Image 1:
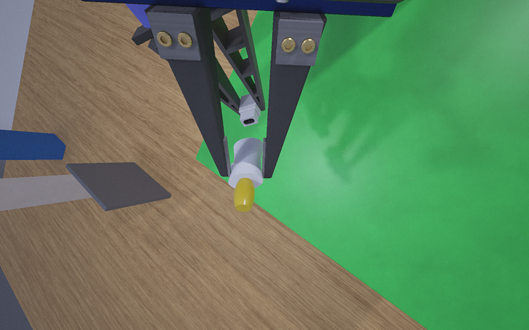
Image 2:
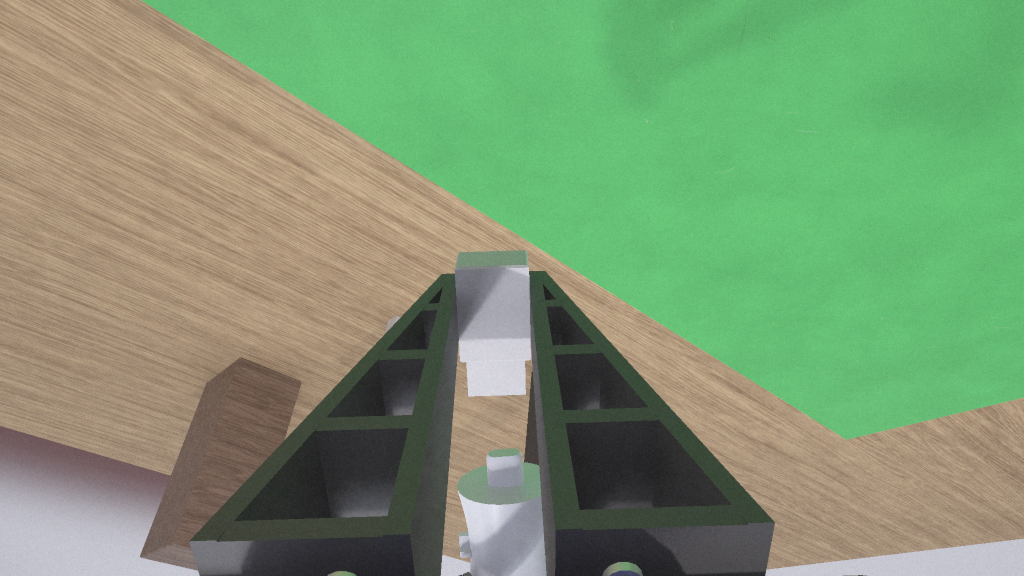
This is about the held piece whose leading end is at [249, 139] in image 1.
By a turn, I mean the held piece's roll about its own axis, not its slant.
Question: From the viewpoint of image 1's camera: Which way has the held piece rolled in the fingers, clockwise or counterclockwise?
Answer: Counterclockwise

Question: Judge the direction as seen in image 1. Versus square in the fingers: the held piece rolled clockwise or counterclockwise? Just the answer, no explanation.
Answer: Counterclockwise

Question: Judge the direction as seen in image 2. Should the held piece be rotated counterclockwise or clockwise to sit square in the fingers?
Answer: Counterclockwise

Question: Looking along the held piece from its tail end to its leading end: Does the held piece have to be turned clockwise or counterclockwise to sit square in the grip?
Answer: Clockwise
